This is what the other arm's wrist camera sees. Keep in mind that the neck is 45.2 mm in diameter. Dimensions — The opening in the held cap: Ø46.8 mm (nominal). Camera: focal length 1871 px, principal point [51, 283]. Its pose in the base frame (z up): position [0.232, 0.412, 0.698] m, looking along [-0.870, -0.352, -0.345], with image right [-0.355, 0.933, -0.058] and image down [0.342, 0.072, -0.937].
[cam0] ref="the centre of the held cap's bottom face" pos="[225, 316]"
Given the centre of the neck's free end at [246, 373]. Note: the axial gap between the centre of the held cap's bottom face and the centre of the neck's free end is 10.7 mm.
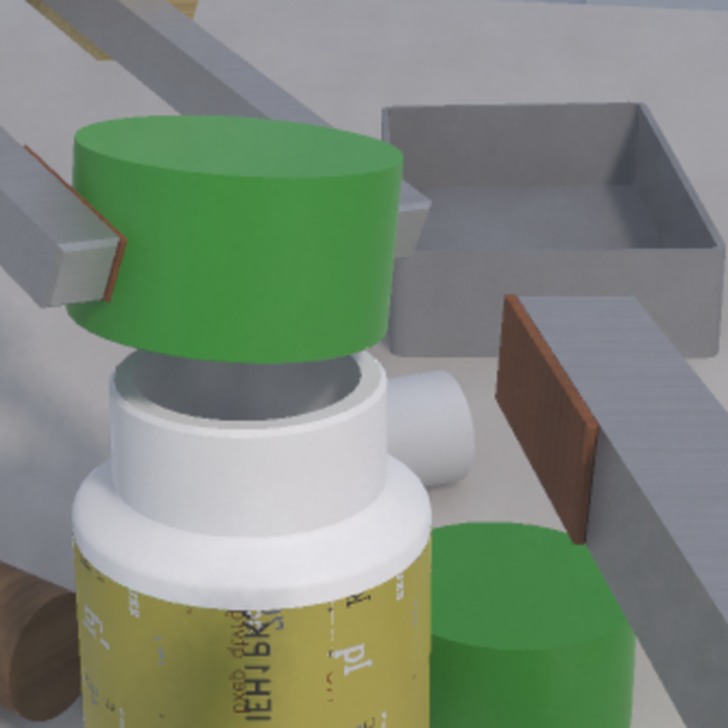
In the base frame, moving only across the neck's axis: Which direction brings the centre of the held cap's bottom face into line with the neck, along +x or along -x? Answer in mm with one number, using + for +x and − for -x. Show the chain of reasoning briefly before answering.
Move right ≈ 3.2 mm, along [-0.28, 0.96, 0.00]
Move to the far side ≈ 1.3 mm, along [-0.96, -0.28, 0.00]
x: 3.2 × -0.28 + 1.3 × -0.96 = -2.1 mm
Answer: -2.1
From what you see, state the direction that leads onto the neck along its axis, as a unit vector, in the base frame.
[0.00, 0.00, -1.00]
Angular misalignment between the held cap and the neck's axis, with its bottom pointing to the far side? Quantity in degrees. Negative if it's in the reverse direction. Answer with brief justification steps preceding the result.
If it were straight, the held cap would be seen about 69° from end-on
It's seen about 74° from end-on
Its tail end leans 74 - 69 = 5° to the far side, so its bottom points to the near side
Answer: -5
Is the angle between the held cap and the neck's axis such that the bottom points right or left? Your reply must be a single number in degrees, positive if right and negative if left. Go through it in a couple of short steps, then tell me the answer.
Bottom at [225, 316]
20 mm back along its center line: [234, 194]
If it were straight, that would be at [221, 197]
The difference has a component of 12.2 px right
At about 6.38 px/mm, that's 12.2 / 6.38 = 1.9 mm
Its tail end leans asin(1.9 / 20) = 5° that way, so its bottom points left
Answer: -5
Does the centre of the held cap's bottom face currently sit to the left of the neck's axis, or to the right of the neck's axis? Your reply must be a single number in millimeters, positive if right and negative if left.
-3.2
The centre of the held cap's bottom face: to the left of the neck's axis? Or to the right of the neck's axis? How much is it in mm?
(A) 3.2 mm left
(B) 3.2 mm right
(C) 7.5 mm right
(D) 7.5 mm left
A
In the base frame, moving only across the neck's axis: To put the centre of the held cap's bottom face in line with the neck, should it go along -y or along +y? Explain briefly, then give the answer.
Move right ≈ 3.2 mm, along [-0.28, 0.96, 0.00]
Move to the far side ≈ 1.3 mm, along [-0.96, -0.28, 0.00]
y: 3.2 × 0.96 + 1.3 × -0.28 = 2.7 mm
Answer: +y
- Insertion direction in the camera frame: [0.06, 0.94, 0.35]
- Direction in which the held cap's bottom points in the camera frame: [-0.05, 0.97, 0.26]
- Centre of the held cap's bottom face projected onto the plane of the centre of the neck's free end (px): [226, 377]
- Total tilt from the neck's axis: 8°
